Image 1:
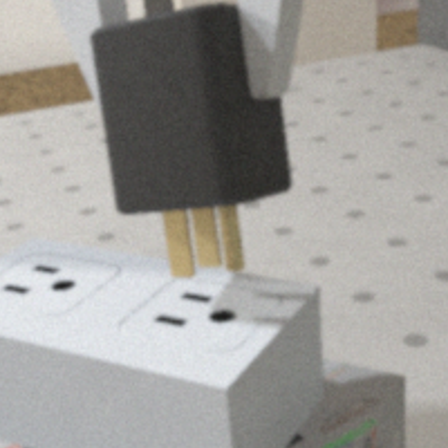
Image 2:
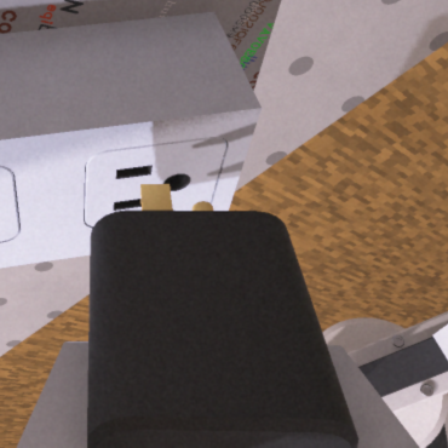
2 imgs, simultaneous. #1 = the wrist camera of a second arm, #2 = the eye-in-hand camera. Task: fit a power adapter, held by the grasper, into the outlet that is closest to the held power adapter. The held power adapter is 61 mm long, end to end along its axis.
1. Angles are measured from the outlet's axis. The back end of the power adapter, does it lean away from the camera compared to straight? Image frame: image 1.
Yes

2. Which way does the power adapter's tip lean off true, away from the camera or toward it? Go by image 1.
Toward

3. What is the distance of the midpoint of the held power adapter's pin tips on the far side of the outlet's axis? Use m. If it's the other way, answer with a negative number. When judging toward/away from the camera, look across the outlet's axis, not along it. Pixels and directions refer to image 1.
0.0023

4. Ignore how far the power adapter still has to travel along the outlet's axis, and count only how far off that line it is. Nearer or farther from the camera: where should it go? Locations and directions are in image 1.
nearer

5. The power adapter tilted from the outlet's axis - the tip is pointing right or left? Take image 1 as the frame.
Right

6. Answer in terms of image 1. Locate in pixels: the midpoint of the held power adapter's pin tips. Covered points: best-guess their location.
(215, 271)

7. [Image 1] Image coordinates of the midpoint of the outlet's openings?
(201, 312)

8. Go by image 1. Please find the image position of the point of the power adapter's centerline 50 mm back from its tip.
(186, 66)

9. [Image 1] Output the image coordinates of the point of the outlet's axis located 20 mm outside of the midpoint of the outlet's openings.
(194, 238)

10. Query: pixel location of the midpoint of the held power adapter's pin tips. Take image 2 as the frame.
(175, 207)

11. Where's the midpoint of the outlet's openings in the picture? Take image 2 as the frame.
(153, 185)

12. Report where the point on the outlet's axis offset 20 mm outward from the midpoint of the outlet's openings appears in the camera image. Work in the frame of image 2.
(175, 257)

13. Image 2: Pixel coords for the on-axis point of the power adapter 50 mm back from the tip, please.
(205, 413)

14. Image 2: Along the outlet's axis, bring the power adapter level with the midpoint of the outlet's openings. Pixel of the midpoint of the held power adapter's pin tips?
(164, 173)

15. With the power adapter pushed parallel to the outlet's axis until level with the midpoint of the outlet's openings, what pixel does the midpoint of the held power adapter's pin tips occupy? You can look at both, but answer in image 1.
(218, 306)

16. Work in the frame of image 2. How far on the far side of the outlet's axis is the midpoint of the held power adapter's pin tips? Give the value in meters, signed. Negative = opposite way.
-0.0033

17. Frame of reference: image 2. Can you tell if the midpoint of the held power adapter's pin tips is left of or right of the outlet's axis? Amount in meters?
Right, 0.0035 m

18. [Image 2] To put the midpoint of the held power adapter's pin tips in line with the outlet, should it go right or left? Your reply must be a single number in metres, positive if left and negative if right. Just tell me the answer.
0.0035
